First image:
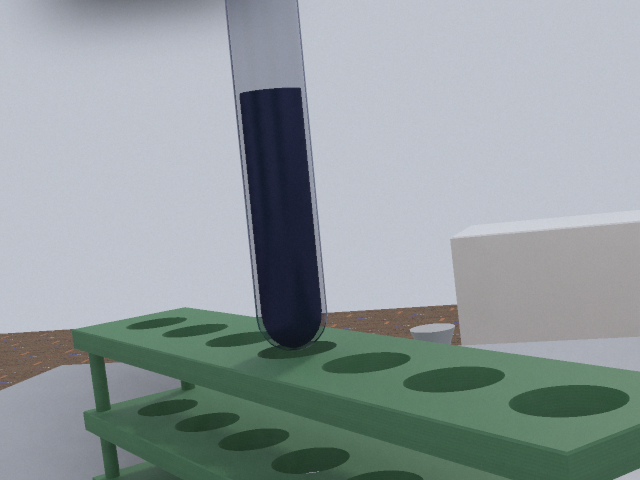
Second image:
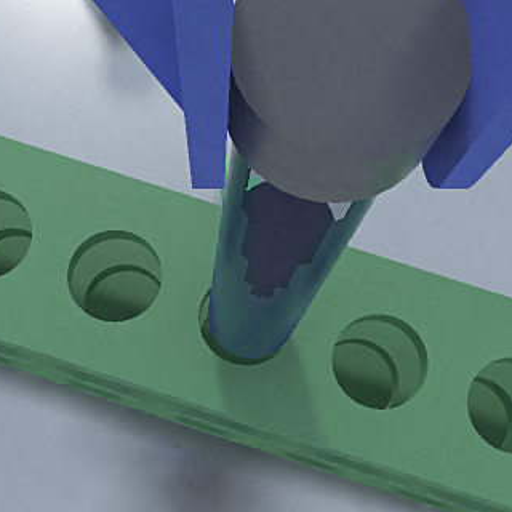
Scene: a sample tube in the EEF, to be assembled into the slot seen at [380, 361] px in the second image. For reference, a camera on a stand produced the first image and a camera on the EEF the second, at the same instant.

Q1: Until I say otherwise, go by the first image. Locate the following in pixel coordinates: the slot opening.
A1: [366, 362]
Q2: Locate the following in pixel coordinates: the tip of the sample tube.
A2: [295, 349]
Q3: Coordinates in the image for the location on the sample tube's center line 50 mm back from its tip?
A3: [276, 151]
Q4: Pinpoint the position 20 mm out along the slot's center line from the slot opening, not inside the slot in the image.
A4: [355, 275]
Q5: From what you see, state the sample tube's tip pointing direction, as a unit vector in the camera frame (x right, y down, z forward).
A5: [0.09, 0.99, 0.08]
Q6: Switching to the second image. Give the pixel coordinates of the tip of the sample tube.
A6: [248, 323]
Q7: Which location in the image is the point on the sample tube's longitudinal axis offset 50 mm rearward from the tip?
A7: [272, 258]
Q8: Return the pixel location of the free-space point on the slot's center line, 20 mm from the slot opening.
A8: [400, 344]
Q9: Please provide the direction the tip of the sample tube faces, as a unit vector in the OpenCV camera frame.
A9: [-0.03, 0.21, 0.98]
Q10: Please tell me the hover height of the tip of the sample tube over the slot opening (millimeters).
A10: 0.2 mm
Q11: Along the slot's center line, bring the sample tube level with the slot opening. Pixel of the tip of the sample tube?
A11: [248, 323]
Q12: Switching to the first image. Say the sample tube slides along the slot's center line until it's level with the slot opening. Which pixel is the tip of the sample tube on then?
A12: [295, 350]
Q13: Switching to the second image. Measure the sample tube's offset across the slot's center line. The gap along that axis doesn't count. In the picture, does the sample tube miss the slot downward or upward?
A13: It misses upward in the picture.
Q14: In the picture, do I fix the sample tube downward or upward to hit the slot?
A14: Fix it downward in the picture.
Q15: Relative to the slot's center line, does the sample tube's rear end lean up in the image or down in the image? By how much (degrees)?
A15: Up, 1°
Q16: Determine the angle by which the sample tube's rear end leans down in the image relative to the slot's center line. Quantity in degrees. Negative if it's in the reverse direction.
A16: -1
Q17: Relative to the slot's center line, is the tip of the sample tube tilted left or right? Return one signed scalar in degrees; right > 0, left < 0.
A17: -1
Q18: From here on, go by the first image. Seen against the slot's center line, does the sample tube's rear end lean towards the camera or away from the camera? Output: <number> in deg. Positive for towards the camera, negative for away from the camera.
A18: 0
